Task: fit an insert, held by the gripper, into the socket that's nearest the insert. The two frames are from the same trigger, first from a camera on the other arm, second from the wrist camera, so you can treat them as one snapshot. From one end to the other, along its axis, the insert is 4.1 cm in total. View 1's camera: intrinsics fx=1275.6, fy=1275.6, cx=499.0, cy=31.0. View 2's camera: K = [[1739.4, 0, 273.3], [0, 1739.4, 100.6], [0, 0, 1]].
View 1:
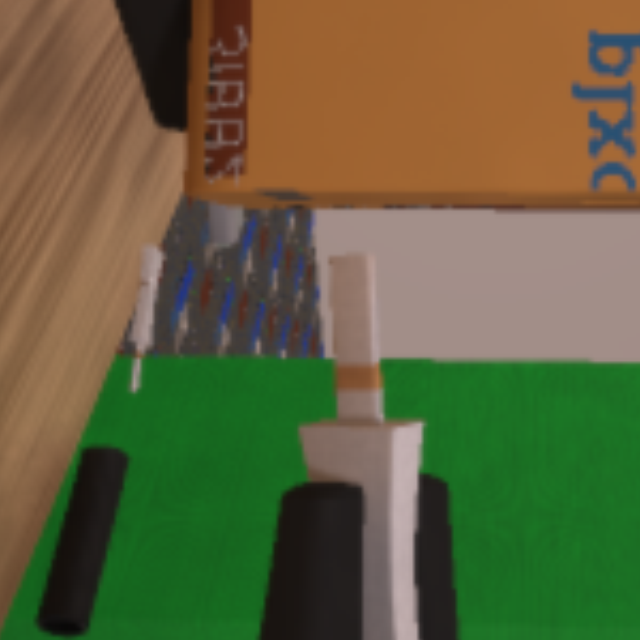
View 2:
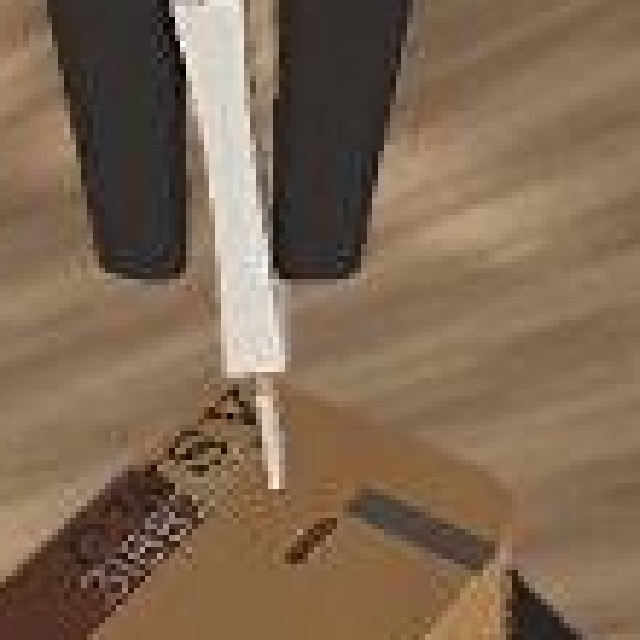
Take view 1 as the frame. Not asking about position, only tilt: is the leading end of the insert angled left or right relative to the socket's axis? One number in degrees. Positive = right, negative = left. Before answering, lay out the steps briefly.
Leading end at (351, 254)
20 mm back along its center line: (364, 504)
If it were straight, that would be at (345, 506)
The difference has a component of 18.9 px right
At about 12.46 px/mm, that's 18.9 / 12.46 = 1.5 mm
Its tail end leans asin(1.5 / 20) = 4° that way, so its leading end points left
Answer: -4

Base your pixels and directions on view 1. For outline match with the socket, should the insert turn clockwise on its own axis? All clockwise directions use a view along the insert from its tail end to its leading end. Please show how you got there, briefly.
Across its leading end, its midline runs from (331, 256) to (372, 252)
Matched to the socket, that would run from (324, 256) to (378, 252)
So it's rolled about 35° counterclockwise
Answer: yes

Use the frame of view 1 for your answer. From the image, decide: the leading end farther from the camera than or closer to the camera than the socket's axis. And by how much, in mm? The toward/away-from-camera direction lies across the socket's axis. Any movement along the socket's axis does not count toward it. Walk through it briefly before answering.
View 1: leading end at (351, 254), socket at (360, 200)
View 2: leading end at (275, 465), socket at (310, 538)
Let g be the gap along the axis, d the offset away from view 1's camera, and s the offset to the right in view 1
s ≈ -0.6 mm
In view 1 it looks 4.5 mm out along the axis: 1.0 g + 0.05 d = 4.5
In view 2 it looks -2.3 mm across the axis (right is positive): -0.74 d - 0.67 s = -2.3
Solving: g = 4.3 mm, d = 3.7 mm
Answer: farther, 3.7 mm
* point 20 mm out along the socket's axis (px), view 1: (354, 457)
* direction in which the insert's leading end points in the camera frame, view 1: [-0.07, -0.98, 0.17]
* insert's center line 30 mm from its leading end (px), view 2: (229, 114)
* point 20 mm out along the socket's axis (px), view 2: (301, 310)
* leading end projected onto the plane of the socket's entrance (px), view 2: (277, 510)
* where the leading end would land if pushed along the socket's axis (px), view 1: (352, 203)

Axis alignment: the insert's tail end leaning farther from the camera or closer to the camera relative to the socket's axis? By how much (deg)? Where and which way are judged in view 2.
closer, 3°

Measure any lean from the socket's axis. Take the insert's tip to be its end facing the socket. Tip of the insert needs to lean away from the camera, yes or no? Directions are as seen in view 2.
No

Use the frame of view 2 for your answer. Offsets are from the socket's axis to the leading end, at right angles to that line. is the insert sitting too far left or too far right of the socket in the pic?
too far left

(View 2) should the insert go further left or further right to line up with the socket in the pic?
further right
